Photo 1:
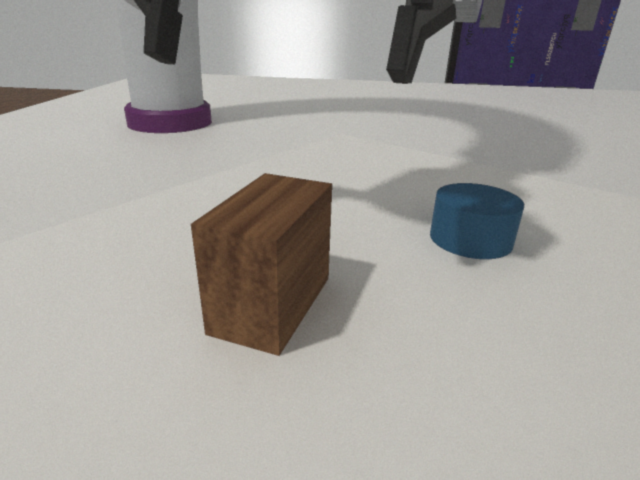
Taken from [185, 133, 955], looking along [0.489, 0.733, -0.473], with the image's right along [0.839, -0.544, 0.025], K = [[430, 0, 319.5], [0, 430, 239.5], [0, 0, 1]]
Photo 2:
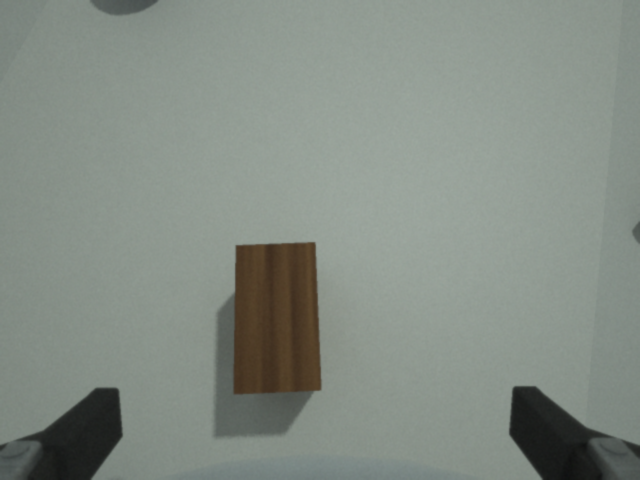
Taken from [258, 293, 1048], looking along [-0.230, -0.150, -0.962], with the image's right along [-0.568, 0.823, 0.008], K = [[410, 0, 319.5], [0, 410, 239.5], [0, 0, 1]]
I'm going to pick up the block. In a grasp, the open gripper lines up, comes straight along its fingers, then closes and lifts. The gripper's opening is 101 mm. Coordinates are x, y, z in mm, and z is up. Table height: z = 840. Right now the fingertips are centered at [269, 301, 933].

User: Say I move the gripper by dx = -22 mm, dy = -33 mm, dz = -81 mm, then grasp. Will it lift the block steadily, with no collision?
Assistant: Yes.
